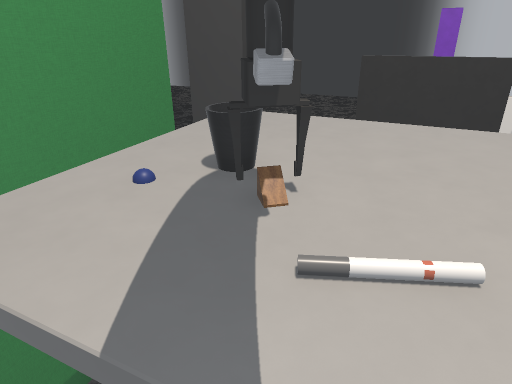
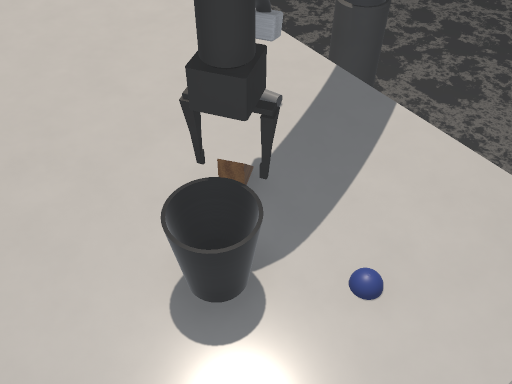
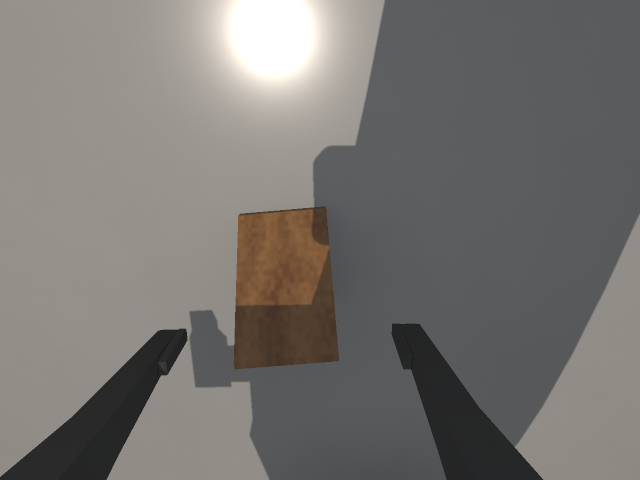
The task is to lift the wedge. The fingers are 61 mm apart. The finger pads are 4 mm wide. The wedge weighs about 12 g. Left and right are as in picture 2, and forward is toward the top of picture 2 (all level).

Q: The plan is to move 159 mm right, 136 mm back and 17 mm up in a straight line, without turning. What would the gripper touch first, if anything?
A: Nothing
